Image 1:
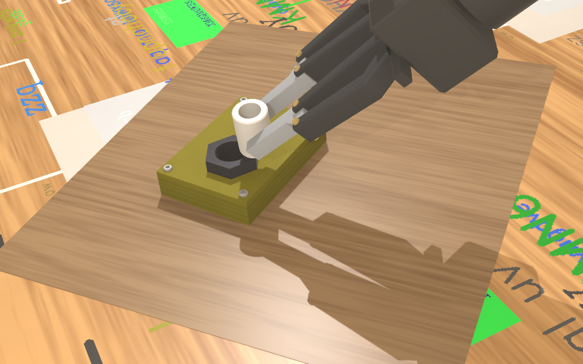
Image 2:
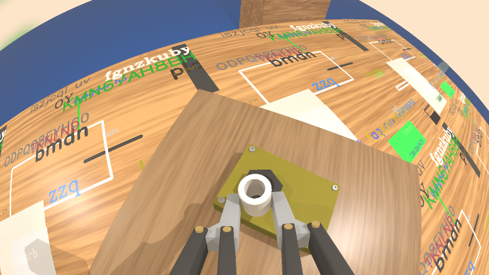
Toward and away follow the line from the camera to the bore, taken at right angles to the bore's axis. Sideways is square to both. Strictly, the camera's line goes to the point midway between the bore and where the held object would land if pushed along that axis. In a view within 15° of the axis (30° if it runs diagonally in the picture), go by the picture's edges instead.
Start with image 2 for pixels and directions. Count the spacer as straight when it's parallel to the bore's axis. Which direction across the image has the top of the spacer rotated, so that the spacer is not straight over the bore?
Left

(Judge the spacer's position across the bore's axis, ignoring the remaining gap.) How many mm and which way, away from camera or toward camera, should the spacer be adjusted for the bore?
18.4 mm away from the camera.

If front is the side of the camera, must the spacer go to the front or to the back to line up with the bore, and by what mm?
To the back, 18.4 mm.

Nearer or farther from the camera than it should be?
nearer
